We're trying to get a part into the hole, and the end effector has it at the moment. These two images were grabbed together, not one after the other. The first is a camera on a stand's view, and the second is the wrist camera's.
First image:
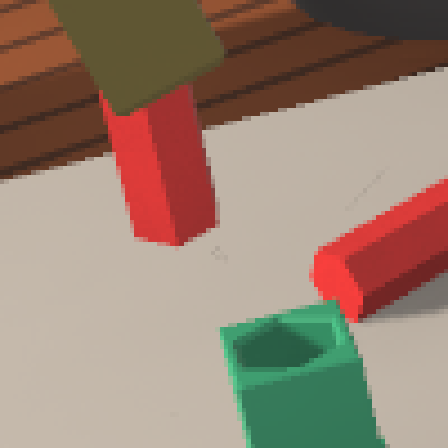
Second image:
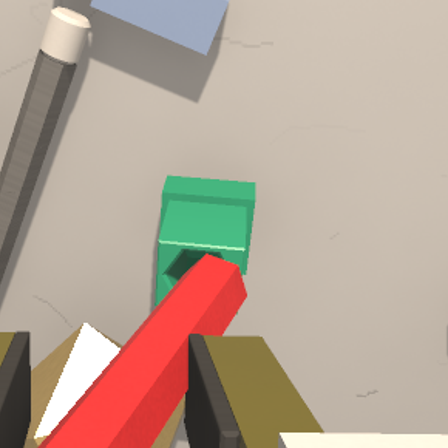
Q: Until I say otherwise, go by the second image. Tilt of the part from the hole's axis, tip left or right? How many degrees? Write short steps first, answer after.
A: Tip at (215, 284)
30 mm back along its center line: (155, 365)
If it were straight, that would be at (207, 375)
The difference has a component of 52.3 px left
At about 6.27 px/mm, that's 52.3 / 6.27 = 8.3 mm
Its tail end leans asin(8.3 / 30) = 16° that way, so its tip points right
Answer: right, 16 deg

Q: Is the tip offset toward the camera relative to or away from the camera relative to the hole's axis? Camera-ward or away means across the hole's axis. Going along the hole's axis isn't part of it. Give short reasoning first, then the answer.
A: The second image: tip at (215, 284), hole at (198, 278)
The first image: tip at (175, 215), hole at (288, 341)
Let g be the gap along the axis, d the offset away from the second image's camera, and s the offset to the right in the second image
s ≈ 3.8 mm
In the second image it looks 0.5 mm out along the axis: 0.48 g + 0.88 d - 0.02 s = 0.5
In the first image it looks 20.1 mm out along the axis: 0.89 g + 0.01 d + 0.45 s = 20.1
Solving: g = 20.8 mm, d = -10.7 mm
Answer: toward

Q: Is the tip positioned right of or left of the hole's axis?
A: right

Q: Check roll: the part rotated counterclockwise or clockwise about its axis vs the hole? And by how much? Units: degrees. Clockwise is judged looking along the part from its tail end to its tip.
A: clockwise, 7 deg
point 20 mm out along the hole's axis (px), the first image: (257, 213)
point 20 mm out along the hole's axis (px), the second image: (191, 325)
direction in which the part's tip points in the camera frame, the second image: [0.42, -0.43, 0.80]
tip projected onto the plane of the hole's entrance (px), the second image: (220, 238)
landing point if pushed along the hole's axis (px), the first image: (209, 348)

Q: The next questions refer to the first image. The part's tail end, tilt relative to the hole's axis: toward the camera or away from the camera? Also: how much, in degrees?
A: toward, 16 deg

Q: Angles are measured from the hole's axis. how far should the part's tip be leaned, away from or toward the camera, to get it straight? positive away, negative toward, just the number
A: -16°
